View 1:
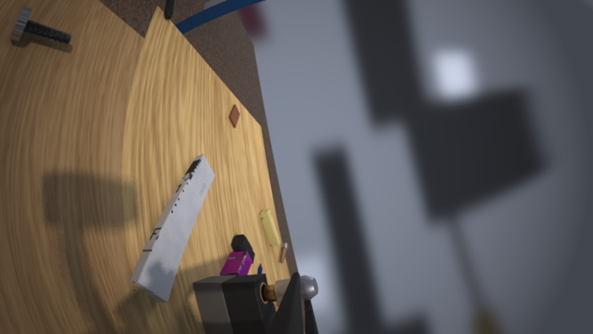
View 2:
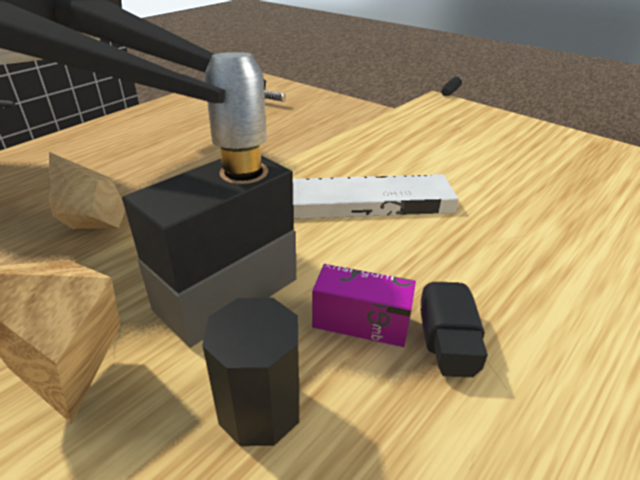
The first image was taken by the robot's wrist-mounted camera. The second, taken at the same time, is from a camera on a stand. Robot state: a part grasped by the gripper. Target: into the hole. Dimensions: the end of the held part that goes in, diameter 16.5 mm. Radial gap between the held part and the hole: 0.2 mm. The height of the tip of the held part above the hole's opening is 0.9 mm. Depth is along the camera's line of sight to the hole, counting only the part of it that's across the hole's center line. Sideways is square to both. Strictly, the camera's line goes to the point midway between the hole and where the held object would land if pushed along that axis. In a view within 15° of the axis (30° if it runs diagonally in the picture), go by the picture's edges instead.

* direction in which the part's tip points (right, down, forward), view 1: [-0.92, 0.33, 0.19]
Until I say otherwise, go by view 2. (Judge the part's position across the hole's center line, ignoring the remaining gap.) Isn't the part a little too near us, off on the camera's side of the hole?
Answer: Yes
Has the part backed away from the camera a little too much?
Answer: No
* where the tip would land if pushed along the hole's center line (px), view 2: (242, 173)
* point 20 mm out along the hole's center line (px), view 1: (285, 291)
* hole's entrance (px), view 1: (264, 293)
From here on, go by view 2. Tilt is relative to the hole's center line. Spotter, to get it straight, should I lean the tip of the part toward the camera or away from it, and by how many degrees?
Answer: Away from the camera, 8°
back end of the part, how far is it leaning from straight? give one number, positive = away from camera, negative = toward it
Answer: +8°
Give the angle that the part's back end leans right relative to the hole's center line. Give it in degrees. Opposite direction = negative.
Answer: 0
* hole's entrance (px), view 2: (243, 171)
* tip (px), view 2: (242, 171)
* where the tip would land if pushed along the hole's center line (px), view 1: (265, 294)
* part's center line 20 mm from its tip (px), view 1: (286, 291)
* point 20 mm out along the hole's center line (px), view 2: (239, 127)
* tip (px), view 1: (266, 294)
